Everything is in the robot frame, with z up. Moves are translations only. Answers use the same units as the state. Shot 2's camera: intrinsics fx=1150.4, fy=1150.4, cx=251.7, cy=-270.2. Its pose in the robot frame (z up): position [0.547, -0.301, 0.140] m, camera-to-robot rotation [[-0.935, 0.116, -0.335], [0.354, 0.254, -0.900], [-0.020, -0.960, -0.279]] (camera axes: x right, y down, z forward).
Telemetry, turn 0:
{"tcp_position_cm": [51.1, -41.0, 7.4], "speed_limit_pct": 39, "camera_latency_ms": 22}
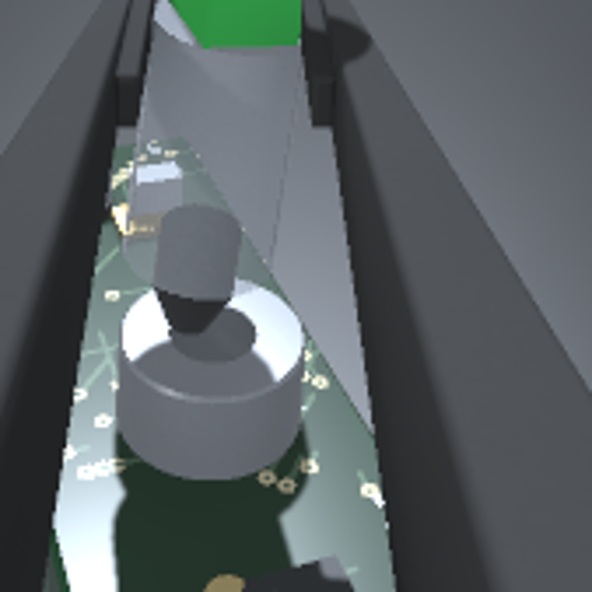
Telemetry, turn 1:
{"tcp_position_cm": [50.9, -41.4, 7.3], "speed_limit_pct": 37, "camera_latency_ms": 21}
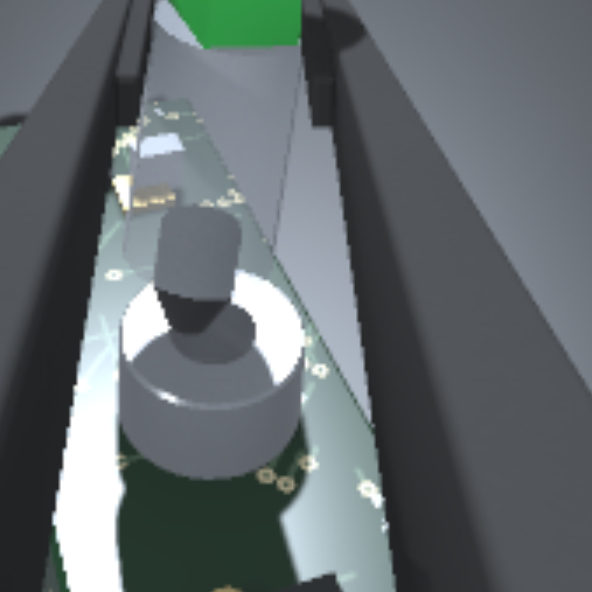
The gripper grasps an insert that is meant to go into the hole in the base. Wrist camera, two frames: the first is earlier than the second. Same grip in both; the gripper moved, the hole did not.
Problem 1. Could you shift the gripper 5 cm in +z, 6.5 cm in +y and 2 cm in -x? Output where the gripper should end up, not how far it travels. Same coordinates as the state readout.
[48.9, -34.9, 12.3]
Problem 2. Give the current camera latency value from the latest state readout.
21 ms
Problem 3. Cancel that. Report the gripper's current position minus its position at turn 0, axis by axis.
[-0.2, -0.4, -0.1]
